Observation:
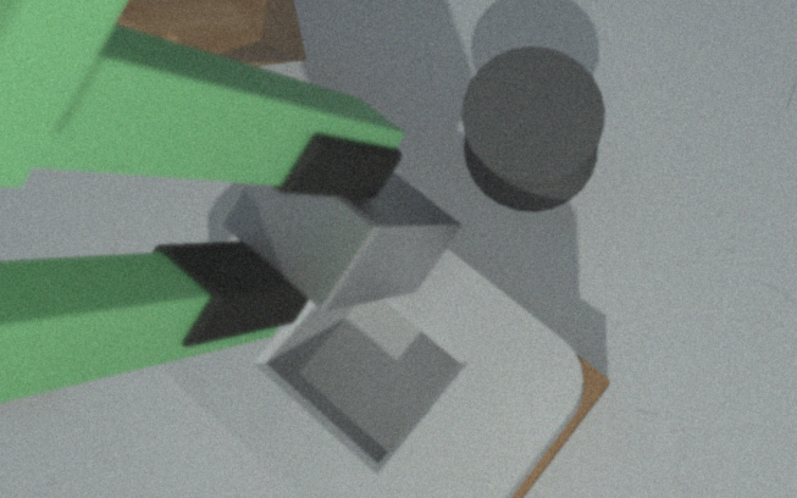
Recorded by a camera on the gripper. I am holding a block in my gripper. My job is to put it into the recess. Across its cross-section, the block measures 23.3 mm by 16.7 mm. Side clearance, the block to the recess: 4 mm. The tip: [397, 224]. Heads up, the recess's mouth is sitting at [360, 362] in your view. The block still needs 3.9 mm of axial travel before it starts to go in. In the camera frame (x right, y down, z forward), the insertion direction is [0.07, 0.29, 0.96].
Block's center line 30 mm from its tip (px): [319, 225]
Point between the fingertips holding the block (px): [320, 219]
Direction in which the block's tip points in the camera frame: [0.27, 0.00, 0.96]
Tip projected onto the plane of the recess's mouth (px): [401, 229]

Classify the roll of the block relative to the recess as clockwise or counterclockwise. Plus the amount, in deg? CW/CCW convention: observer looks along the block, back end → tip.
0.0°

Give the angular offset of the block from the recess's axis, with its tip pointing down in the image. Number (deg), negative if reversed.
-16.2

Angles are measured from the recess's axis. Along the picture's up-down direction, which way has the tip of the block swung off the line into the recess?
Upward

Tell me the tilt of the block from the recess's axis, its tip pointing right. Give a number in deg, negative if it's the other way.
12.0

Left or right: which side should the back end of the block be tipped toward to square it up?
Right

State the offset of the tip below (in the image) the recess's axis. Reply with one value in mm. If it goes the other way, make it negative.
-27.3
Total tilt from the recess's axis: 20.3°
